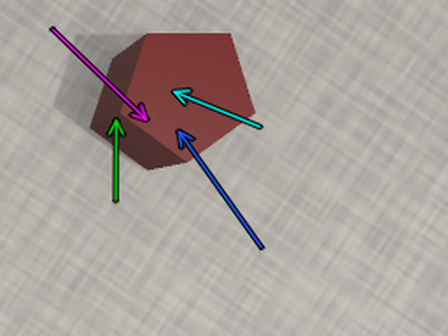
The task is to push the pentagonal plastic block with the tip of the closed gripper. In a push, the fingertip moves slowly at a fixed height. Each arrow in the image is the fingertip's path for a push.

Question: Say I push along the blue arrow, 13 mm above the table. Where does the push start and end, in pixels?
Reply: From [261, 247] to [179, 131]

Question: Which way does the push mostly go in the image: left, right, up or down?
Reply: up

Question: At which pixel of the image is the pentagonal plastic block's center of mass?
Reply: [166, 100]

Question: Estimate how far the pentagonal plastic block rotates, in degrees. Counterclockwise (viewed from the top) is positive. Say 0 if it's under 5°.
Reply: 0
